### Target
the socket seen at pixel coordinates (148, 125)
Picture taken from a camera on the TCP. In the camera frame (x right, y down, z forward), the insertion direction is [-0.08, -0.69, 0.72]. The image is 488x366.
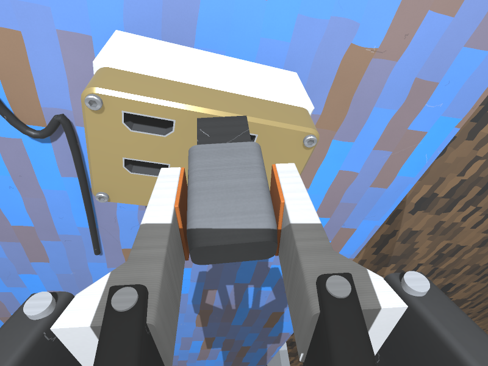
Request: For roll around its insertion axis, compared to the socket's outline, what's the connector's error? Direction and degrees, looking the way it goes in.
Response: Counterclockwise 14°
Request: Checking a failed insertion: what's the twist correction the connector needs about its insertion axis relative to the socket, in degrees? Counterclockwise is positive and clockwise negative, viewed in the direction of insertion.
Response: -14°
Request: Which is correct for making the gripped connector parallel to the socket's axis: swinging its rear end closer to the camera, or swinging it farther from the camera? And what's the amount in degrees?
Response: closer, 6°
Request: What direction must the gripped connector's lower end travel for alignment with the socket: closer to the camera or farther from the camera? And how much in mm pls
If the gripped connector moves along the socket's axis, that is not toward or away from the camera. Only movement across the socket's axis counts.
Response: farther, 11 mm
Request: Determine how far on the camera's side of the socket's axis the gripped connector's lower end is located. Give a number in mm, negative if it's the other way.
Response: 11
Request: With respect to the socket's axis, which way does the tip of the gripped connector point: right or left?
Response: left
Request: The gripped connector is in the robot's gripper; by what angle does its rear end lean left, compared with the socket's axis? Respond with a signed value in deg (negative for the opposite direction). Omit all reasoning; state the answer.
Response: -3
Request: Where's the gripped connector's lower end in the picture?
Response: [222, 124]
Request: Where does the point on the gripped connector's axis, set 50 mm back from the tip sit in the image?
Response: [231, 228]
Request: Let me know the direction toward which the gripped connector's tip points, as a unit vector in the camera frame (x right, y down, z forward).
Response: [-0.11, -0.76, 0.64]
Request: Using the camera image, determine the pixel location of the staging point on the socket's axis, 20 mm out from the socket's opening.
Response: [140, 153]
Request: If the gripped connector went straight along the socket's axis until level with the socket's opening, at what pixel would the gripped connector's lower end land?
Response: [221, 114]
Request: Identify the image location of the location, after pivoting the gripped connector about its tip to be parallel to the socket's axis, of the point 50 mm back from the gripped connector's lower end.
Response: [227, 218]
